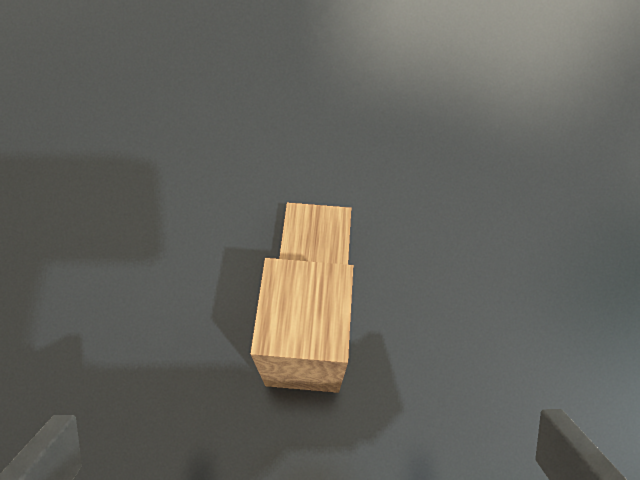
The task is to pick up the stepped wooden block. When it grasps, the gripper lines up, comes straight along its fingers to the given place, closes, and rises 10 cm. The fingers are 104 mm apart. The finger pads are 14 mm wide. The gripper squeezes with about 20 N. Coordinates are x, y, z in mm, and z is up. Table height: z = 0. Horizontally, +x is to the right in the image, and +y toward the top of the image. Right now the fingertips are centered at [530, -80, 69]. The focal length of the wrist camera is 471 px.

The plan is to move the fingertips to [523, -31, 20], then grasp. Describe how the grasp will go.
It's held firmly, and lifts cleanly.

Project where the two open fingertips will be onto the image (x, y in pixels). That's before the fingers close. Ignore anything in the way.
[151, 306] and [434, 304]

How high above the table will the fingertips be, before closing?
20 mm

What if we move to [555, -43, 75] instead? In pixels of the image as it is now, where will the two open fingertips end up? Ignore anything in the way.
[207, 280] and [614, 277]

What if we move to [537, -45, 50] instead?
[161, 318] and [510, 316]
